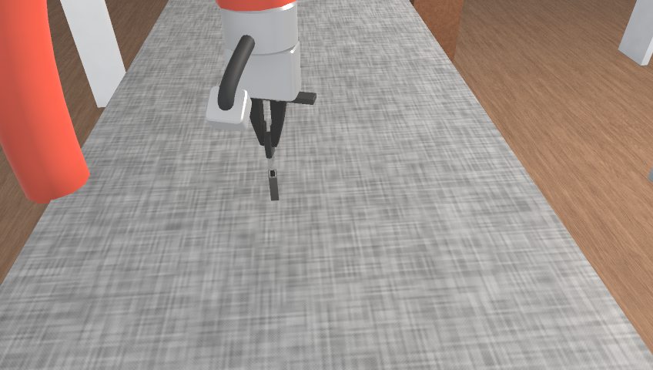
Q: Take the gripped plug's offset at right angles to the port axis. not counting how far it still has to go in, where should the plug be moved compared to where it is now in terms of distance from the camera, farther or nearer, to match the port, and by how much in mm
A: nearer, 7.6 mm
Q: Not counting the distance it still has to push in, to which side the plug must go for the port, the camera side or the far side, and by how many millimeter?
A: To the camera side, 7.6 mm.
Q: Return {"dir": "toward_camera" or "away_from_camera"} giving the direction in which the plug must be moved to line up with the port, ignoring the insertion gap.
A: {"dir": "toward_camera"}
